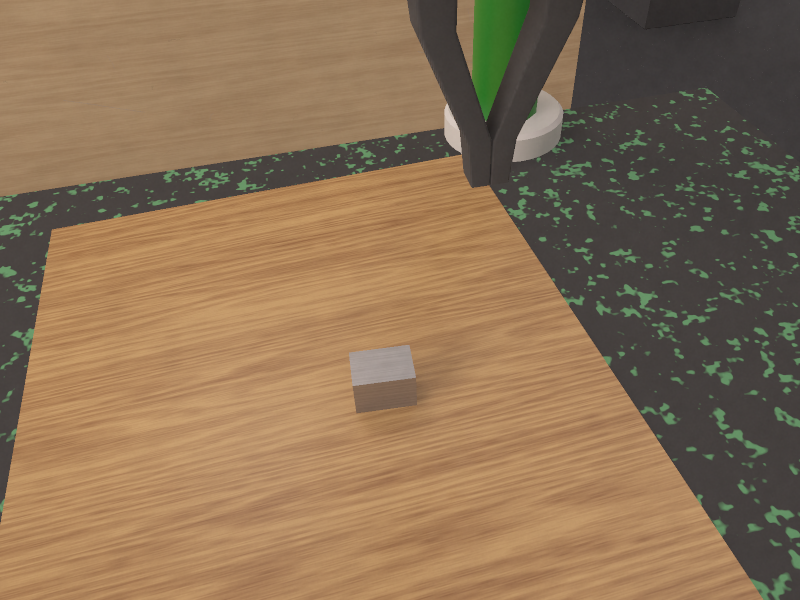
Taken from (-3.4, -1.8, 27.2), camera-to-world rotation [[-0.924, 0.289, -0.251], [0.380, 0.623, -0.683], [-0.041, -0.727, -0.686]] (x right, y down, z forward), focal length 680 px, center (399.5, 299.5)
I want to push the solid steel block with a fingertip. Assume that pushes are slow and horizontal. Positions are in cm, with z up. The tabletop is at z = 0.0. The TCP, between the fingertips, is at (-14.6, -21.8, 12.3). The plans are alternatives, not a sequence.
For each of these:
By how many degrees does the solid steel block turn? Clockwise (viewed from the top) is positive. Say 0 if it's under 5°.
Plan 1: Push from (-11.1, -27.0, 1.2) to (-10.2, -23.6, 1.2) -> 0
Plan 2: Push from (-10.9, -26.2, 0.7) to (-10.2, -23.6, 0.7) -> 0
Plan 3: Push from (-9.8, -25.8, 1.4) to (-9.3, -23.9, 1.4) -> -11
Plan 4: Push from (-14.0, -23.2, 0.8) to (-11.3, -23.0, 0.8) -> 0
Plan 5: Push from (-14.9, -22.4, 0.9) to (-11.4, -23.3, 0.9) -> -10
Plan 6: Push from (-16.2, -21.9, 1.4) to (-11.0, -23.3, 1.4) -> -10
